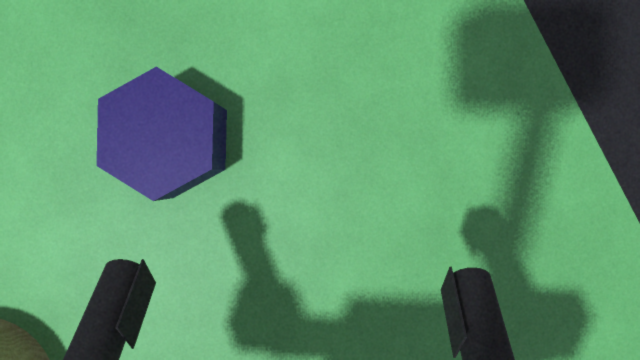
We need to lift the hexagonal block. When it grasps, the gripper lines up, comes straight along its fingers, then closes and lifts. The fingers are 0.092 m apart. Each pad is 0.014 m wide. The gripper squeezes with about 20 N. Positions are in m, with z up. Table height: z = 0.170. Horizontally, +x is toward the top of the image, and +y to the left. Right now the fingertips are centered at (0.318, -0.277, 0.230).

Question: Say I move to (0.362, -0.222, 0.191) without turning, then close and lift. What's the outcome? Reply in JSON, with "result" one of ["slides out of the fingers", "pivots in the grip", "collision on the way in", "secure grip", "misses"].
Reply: {"result": "secure grip"}

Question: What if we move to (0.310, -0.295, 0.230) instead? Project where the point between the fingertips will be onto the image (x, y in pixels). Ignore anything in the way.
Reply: (353, 301)

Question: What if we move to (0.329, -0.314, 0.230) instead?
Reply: (414, 239)

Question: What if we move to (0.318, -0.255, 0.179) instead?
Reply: (254, 246)
